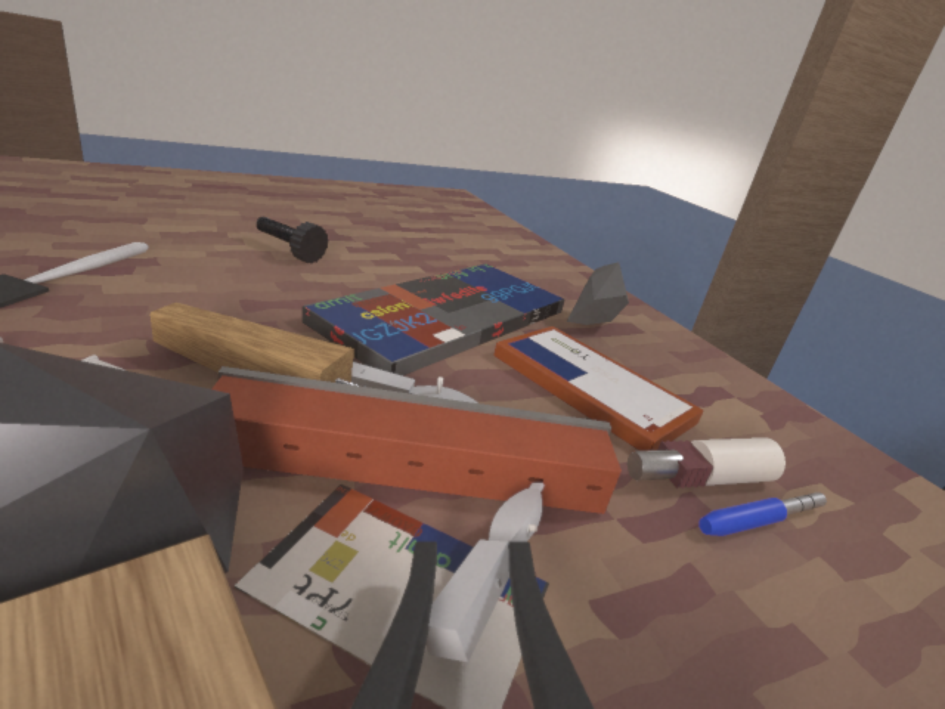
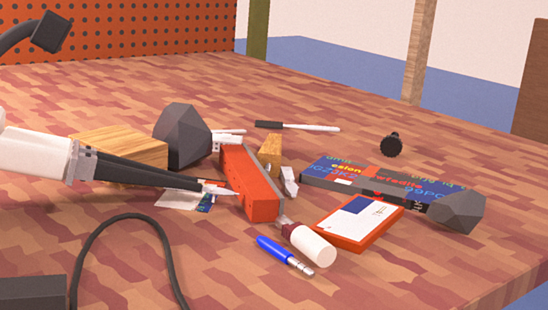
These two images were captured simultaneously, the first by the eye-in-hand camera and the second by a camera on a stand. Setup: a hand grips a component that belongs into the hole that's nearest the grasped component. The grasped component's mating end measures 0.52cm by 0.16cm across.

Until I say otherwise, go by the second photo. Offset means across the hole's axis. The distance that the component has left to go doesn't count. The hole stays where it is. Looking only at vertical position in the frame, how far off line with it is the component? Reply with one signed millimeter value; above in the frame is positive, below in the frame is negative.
+2.1 mm

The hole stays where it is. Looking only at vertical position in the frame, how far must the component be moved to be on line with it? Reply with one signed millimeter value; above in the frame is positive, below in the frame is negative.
-2.1 mm

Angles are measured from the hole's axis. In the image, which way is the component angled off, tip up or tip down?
Tip down

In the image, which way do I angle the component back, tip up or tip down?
Tip up

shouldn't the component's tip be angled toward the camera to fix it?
no

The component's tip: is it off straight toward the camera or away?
Toward, by 25°.
